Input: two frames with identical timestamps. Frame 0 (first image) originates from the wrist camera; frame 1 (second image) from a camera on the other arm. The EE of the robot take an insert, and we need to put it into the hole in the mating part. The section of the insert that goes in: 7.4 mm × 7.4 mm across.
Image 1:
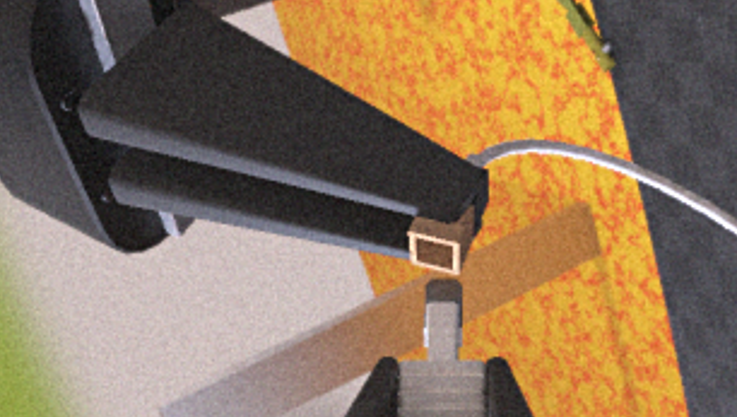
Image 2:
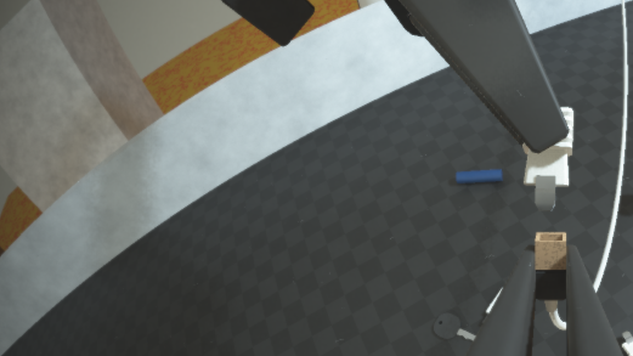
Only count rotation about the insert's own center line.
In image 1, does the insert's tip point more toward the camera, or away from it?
away
